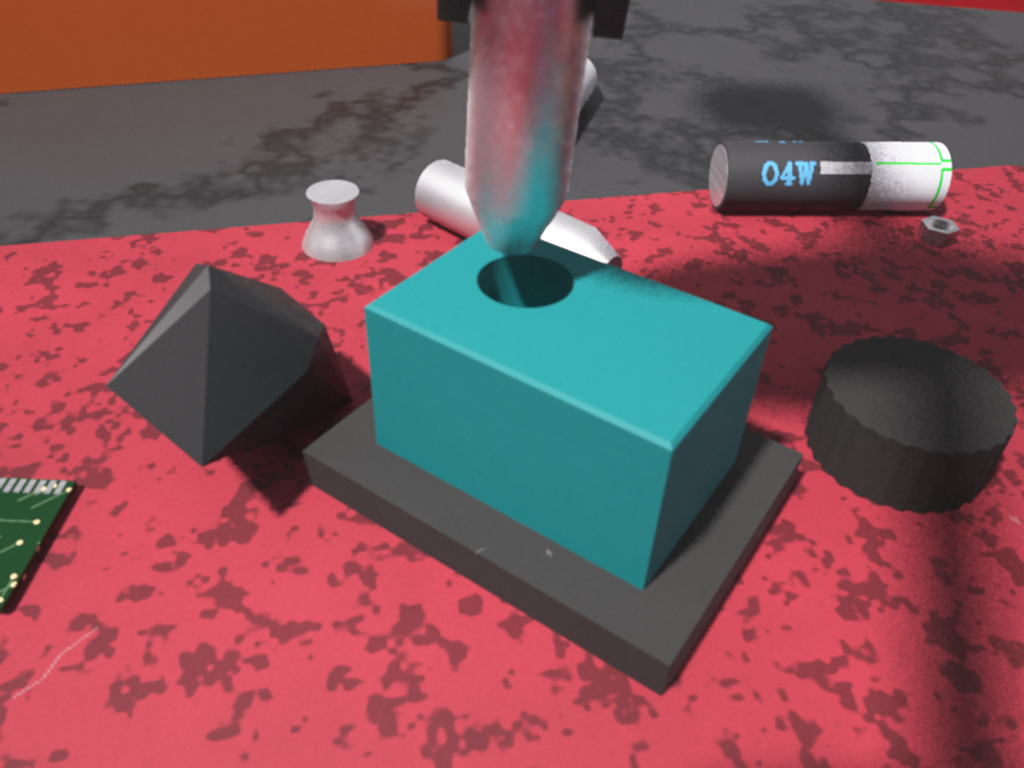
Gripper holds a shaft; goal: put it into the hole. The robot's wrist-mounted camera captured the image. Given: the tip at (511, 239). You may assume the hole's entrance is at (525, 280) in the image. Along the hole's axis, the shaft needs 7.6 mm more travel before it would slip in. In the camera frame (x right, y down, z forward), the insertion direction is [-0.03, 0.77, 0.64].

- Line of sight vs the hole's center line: 57°
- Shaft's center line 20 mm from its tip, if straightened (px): (515, 133)
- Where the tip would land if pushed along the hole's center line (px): (510, 274)
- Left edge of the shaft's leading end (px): (485, 236)
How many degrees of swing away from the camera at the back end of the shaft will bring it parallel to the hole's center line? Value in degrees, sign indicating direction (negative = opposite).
5
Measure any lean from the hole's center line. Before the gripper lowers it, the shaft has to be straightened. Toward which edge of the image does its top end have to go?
Left
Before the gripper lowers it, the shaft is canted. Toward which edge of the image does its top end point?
Right
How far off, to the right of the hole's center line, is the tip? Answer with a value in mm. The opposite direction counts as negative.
-2.9
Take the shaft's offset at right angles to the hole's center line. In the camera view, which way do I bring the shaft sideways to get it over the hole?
To the right
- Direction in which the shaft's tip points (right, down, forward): [-0.08, 0.71, 0.70]
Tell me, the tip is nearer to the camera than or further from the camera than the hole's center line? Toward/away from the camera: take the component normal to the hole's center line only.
Further
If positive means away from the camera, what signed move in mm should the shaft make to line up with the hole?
-1.7 mm
